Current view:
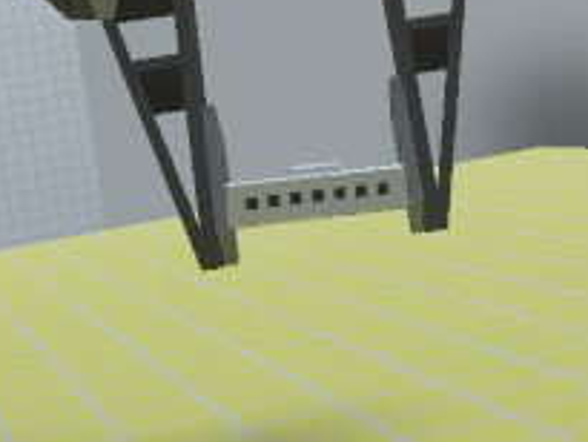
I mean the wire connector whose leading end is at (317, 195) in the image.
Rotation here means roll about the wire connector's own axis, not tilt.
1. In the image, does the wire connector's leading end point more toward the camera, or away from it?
toward
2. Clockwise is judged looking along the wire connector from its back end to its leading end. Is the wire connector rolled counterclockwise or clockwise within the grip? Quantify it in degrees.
counterclockwise, 3°
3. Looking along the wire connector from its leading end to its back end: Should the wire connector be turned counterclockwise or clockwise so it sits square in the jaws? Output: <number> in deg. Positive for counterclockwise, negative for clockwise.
3
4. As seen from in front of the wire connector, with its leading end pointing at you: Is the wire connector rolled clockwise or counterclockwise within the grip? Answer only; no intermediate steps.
clockwise
